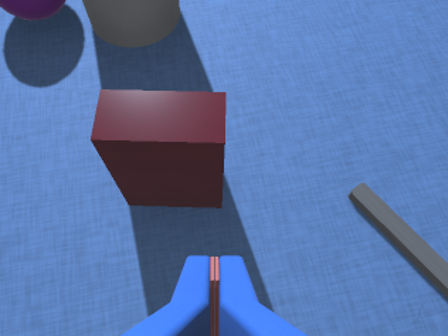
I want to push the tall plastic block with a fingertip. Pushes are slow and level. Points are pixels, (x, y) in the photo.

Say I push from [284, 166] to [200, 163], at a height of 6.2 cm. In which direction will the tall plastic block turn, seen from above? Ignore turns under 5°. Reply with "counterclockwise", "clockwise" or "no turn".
clockwise
